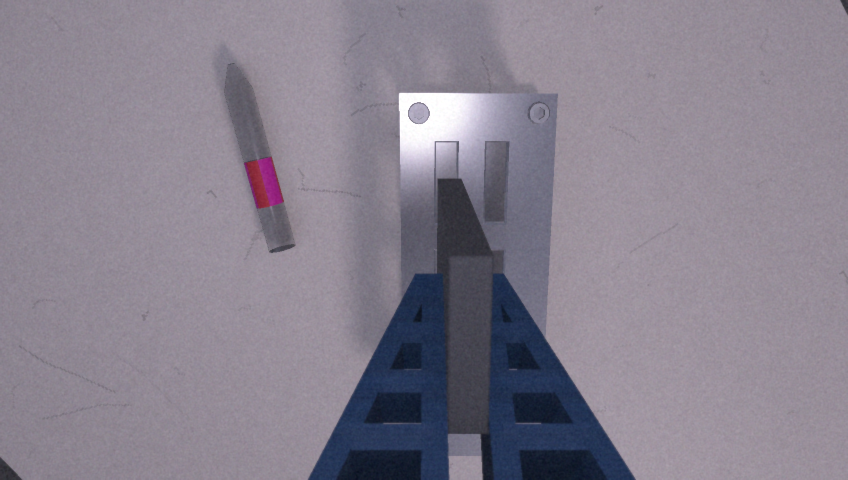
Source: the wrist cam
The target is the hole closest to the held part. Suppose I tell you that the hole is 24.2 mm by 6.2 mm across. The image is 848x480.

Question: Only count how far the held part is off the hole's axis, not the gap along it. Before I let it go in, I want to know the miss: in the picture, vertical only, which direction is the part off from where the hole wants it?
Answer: Down
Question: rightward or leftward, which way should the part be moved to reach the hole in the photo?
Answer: rightward
